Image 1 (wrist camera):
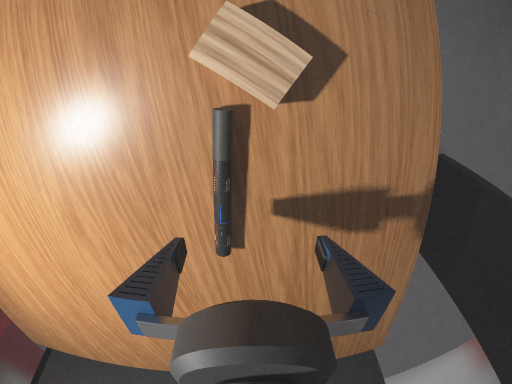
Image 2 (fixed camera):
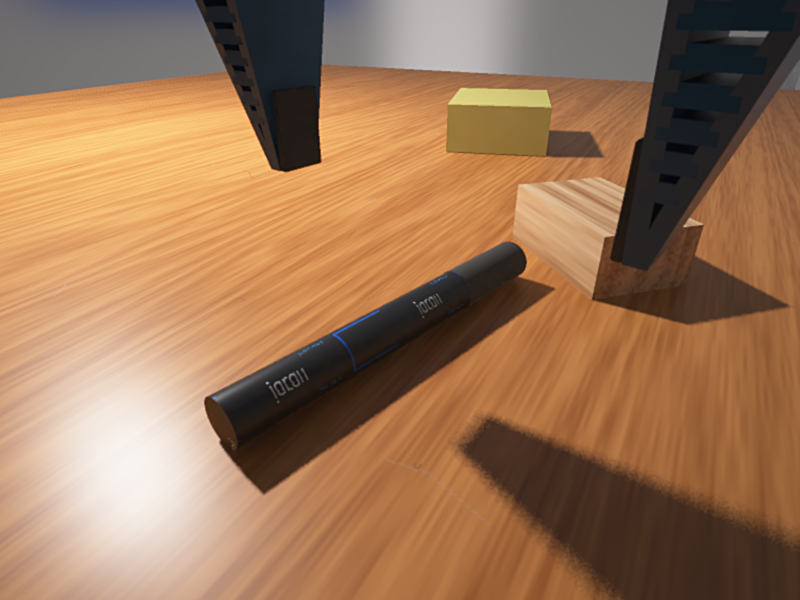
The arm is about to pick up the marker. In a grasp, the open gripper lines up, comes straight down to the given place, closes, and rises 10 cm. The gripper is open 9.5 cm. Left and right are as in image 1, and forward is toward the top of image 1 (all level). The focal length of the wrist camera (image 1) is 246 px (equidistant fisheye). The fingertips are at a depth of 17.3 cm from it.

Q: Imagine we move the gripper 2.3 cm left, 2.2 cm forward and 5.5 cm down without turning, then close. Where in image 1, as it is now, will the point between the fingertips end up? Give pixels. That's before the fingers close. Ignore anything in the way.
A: (223, 184)

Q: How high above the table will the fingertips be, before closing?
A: 0.7 cm

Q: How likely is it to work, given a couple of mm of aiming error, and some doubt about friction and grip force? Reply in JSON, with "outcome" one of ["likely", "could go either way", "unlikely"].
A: {"outcome": "likely"}

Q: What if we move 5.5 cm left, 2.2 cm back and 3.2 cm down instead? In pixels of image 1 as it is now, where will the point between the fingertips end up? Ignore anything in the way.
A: (189, 241)

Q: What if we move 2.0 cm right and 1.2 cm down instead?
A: (277, 234)

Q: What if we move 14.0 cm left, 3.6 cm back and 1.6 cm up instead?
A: (92, 282)
